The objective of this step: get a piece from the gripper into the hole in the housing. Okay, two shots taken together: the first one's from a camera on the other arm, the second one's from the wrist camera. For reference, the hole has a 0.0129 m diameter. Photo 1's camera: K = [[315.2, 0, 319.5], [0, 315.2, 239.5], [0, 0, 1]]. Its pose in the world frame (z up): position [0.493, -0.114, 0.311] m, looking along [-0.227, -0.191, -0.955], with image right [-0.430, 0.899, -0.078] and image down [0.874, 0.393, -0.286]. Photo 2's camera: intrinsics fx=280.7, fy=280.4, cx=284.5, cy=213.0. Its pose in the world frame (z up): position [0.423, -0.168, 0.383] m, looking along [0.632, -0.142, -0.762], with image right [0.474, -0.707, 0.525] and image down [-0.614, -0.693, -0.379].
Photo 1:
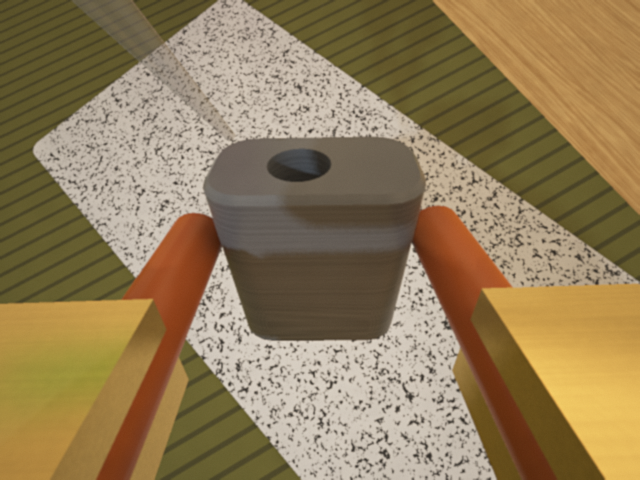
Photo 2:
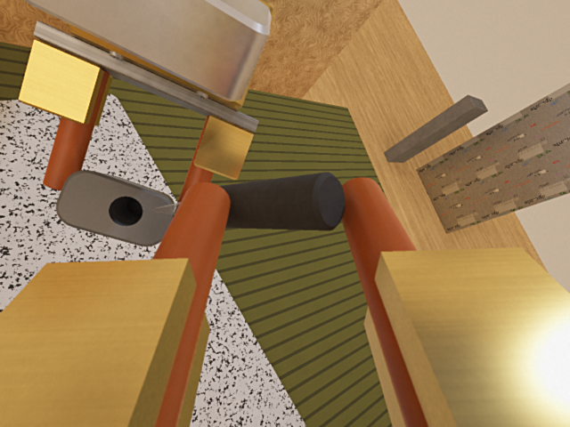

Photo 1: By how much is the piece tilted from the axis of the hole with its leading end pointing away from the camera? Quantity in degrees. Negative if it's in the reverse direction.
10

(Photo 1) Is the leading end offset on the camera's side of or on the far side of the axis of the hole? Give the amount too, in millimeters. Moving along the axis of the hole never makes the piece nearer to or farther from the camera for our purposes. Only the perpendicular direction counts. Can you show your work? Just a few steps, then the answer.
Leading end at (231, 137), hole at (299, 164)
Gap along the axis ≈ 8.1 mm
Pushed straight in, it lands at (240, 178)
Its miss has a component of 7.4 px towards the camera
Scale that way ≈ 2.7 px/mm
Offset = 7.4 / 2.7 = 2.7 mm
=> camera's side, 2.7 mm

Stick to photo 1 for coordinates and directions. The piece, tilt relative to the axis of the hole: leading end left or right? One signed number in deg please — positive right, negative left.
28
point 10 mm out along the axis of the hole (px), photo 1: (295, 114)
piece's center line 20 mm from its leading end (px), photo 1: (123, 21)
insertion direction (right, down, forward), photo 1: [0.02, 0.72, 0.69]
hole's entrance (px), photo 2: (126, 211)
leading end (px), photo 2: (154, 210)
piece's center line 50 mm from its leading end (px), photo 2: (230, 206)
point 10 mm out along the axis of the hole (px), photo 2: (121, 213)
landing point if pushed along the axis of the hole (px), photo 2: (156, 209)

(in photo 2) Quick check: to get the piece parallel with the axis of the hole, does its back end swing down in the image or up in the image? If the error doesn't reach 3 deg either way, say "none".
down

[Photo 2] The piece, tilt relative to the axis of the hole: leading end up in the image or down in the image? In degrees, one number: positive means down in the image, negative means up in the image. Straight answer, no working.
4
